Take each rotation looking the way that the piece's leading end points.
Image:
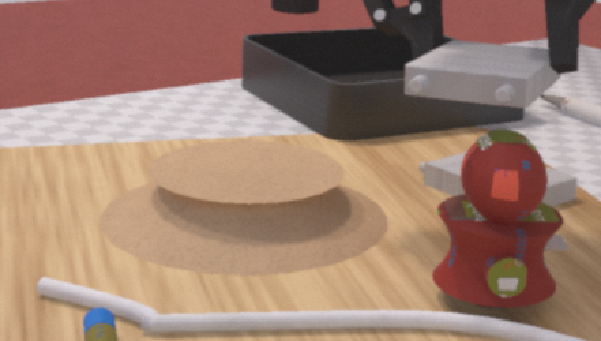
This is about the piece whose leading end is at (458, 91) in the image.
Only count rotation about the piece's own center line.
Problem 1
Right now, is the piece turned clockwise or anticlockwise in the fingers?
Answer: anticlockwise
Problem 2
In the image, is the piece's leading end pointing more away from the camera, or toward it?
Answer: toward
